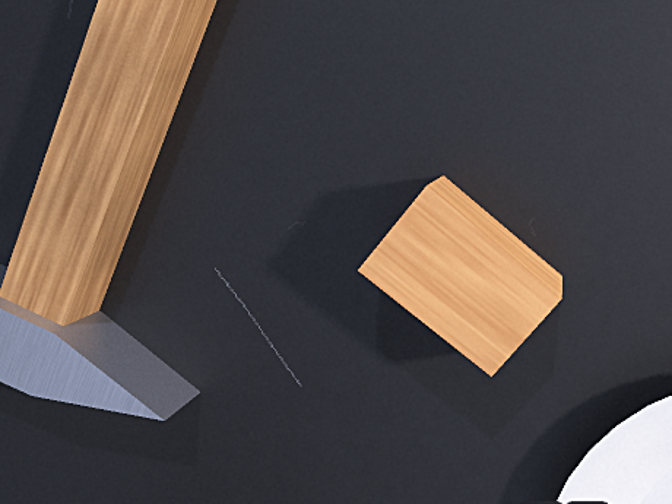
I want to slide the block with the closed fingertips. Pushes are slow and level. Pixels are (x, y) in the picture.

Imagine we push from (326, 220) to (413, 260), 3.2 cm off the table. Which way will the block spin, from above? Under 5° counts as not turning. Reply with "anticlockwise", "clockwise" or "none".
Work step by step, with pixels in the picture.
In the picture, it goes mostly right.
The center of mass is at (466, 273). Projected to the push's height, it's at (462, 280).
The push's line passes through the center of mass.
Pushing right, through the center of mass, slides it with almost no turn.
Answer: none
